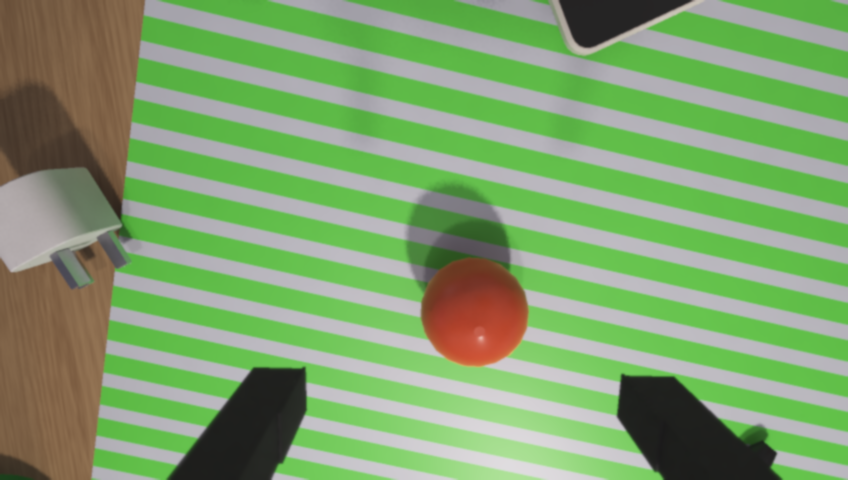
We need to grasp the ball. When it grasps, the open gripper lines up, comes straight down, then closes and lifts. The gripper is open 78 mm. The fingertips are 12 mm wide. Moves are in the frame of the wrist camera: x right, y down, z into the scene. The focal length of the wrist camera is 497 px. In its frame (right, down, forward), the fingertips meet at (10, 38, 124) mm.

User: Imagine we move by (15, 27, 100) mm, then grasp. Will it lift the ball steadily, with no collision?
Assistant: No

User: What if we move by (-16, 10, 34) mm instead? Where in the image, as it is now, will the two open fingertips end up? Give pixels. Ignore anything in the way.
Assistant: (281, 387) and (525, 392)

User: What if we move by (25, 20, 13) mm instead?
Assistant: (407, 448) and (690, 455)
